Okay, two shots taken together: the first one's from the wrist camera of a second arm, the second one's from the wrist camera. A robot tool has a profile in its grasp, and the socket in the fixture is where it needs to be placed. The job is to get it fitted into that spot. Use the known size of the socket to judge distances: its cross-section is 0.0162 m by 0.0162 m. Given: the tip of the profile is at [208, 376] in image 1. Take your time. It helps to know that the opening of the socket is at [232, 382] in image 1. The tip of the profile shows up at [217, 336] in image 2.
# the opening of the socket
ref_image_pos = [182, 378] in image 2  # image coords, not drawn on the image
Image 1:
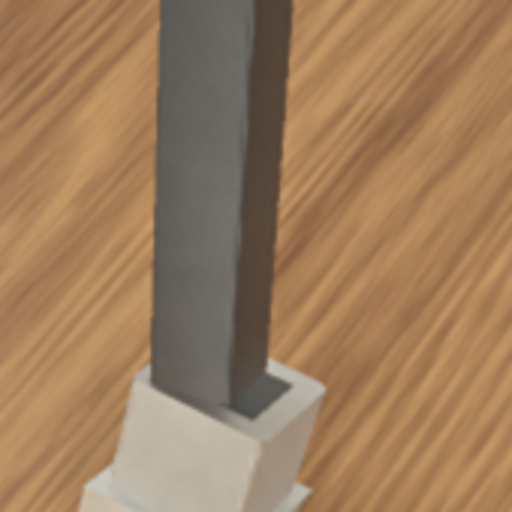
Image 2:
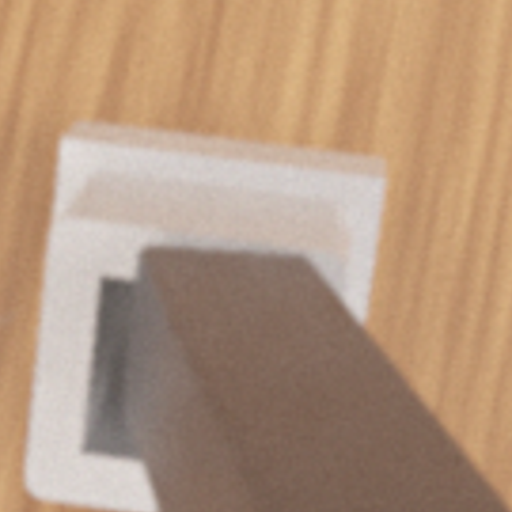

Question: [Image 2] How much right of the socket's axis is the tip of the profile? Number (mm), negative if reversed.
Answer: 1.8
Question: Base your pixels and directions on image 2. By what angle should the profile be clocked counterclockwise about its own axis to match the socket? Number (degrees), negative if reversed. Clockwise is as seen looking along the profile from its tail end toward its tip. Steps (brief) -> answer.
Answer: Across its tip, its midline runs from [129, 330] to [305, 342]
Matched to the socket, that would run from [129, 329] to [305, 344]
So it's rolled about 1° counterclockwise
Answer: -1
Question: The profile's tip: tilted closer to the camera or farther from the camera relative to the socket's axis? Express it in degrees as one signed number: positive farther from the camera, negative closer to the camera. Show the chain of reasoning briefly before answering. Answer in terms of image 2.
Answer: Tip at [217, 336]
30 mm back along its center line: [271, 437]
If it were straight, that would be at [187, 442]
The difference has a component of 27.1 px closer to the camera
At about 13.27 px/mm, that's 27.1 / 13.27 = 2.0 mm
Its tail end leans asin(2.0 / 30) = 4° that way, so its tip points farther from the camera
Answer: 4
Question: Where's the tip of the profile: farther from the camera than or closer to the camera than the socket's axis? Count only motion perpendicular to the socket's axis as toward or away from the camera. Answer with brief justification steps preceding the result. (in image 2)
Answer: Image 2: tip at [217, 336], socket at [182, 378]
Image 1: tip at [208, 376], socket at [232, 382]
Let g be the gap along the axis, d the offset away from image 2's camera, and s the offset to the right in image 2
s ≈ 1.8 mm
In image 2 it looks -4.2 mm out along the axis: 0.29 g + 0.96 d - 0.02 s = -4.2
In image 1 it looks -0.1 mm out along the axis: 0.87 g + 0.43 d + 0.24 s = -0.1
Solving: g = 1.8 mm, d = -4.9 mm
Answer: closer
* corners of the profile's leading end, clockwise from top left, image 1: [147, 383], [189, 348], [269, 369], [229, 406]
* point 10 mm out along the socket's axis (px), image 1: [247, 331]
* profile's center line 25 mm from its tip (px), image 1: [216, 233]
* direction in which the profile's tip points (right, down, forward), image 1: [-0.03, 0.83, 0.55]
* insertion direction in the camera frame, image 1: [-0.22, 0.78, 0.59]
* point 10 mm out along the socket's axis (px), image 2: [172, 411]
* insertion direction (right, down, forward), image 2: [0.15, -0.28, 0.95]
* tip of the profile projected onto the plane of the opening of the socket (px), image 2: [219, 331]
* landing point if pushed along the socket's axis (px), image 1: [206, 385]
